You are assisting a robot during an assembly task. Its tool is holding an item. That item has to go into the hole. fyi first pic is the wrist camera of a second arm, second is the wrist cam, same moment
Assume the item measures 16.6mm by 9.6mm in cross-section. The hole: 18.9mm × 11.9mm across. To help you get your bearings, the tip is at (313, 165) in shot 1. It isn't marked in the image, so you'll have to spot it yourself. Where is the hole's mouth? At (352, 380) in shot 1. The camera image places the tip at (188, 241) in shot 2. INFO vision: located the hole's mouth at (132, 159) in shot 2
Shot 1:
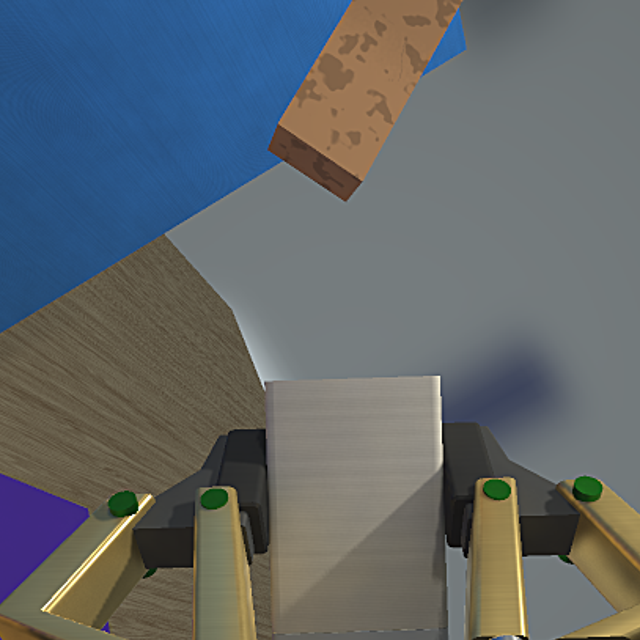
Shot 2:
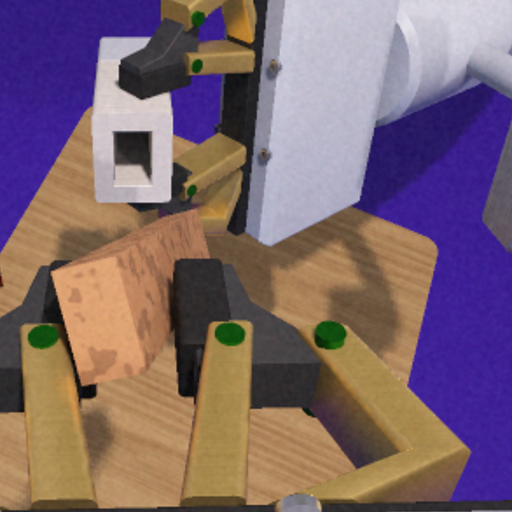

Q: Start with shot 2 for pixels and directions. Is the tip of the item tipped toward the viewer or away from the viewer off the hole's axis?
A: away
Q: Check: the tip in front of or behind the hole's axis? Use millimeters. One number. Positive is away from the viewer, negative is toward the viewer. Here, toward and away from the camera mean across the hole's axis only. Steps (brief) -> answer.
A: Shot 2: tip at (188, 241), hole at (132, 159)
Shot 1: tip at (313, 165), hole at (352, 380)
Let g be the gap along the axis, d the offset away from shot 2's camera, and s the offset to the right in shot 2
s ≈ 14.6 mm
In shot 2 it looks 22.5 mm out along the axis: 0.48 g + 0.88 d - 0.06 s = 22.5
In shot 1 it looks 37.7 mm out along the axis: 1.0 g + 0.04 s = 37.7
Solving: g = 37.1 mm, d = 6.3 mm
=> 6.3
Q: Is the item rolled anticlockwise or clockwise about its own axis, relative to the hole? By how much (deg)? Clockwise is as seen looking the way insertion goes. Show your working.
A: Across its tip, its midline runs from (180, 212) to (195, 270)
Matched to the hole, that would run from (189, 211) to (186, 271)
So it's rolled about 17° anticlockwise
=> anticlockwise, 17 degrees
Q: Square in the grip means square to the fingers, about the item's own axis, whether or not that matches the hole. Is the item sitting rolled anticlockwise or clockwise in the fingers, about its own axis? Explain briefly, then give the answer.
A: Across its tip, its midline runs from (180, 212) to (195, 270)
Square in the fingers, that would run from (187, 211) to (188, 271)
So it's rolled about 14° anticlockwise
=> anticlockwise
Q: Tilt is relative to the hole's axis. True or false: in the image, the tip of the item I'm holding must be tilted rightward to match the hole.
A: False
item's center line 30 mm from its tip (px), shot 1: (388, 36)
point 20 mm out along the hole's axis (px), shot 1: (349, 280)
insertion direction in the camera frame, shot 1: [0.03, 1.00, -0.01]
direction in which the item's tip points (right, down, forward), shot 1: [-0.44, 0.87, -0.22]
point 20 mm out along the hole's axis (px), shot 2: (133, 192)
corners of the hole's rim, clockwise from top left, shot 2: (113, 132), (151, 132), (151, 185), (114, 185)
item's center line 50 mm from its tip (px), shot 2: (156, 269)
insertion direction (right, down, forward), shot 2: [-0.02, -0.56, 0.83]
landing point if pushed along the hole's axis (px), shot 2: (179, 174)
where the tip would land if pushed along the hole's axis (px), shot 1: (320, 378)
